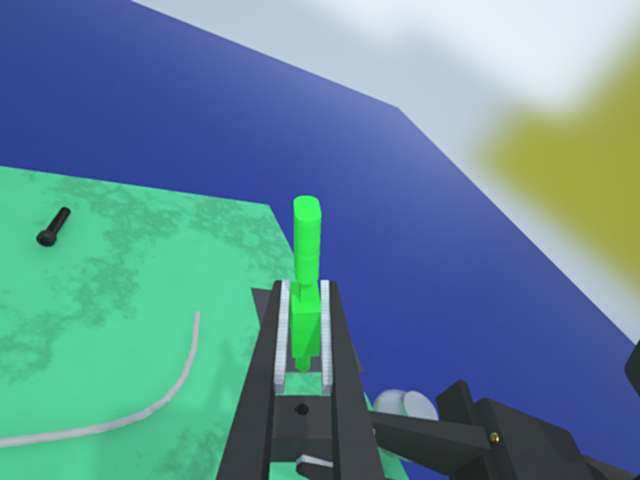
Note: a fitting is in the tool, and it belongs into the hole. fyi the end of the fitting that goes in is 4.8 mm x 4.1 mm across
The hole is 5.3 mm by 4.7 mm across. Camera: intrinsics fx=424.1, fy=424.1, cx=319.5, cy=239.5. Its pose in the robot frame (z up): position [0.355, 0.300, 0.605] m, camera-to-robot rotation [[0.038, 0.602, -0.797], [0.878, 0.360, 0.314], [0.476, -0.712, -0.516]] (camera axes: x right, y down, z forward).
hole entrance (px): [302, 409]
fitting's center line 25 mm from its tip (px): [304, 313]
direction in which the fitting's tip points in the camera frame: [-0.04, 0.80, 0.60]
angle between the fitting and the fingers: 90.0°
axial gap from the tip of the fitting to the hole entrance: 24 mm
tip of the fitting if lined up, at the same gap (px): [303, 368]
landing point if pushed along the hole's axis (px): [302, 408]

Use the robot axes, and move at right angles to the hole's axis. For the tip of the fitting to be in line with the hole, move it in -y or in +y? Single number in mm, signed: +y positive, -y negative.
0

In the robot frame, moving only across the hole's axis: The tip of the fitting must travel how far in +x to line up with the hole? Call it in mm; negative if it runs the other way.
+1

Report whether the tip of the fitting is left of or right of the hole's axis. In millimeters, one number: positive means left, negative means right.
0

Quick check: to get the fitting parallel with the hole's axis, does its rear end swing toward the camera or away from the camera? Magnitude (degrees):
0.0°

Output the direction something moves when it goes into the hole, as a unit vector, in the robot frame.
[0.00, 0.44, -0.90]

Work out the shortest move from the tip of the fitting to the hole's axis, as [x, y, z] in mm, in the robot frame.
[0.5, 0.0, 0.0]

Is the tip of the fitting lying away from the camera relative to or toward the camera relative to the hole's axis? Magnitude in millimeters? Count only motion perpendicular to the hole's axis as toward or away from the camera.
1 mm away

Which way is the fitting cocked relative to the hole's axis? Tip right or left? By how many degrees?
0.0°
